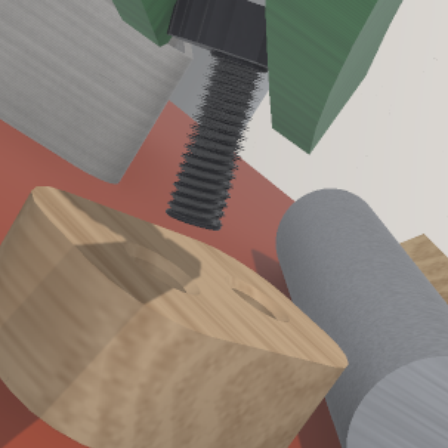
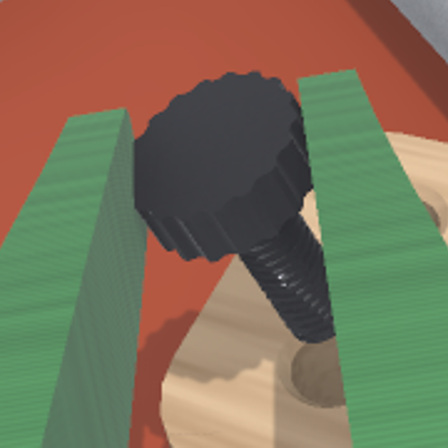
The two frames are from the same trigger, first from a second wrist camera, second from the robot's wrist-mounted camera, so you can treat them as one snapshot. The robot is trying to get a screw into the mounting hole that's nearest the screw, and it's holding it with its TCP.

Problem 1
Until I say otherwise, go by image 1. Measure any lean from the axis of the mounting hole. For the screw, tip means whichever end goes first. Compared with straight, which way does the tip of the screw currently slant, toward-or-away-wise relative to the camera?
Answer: Toward the camera
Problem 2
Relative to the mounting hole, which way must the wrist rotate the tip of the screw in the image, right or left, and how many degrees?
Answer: Left, 16 degrees
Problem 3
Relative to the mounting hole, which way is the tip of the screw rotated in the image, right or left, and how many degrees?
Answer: Right, 16 degrees
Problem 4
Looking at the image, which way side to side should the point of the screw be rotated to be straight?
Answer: Left
